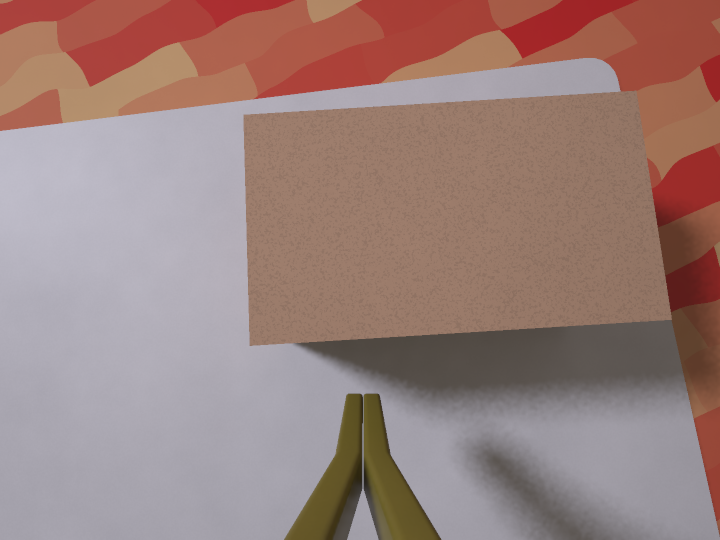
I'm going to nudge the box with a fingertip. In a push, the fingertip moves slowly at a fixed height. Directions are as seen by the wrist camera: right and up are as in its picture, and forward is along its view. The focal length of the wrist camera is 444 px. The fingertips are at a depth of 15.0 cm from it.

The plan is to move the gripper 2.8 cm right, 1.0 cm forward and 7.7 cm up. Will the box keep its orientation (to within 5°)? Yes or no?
No

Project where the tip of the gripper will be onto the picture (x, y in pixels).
[439, 189]

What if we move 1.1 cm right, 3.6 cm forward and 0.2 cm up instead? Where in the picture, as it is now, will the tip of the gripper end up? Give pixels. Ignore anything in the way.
[388, 379]
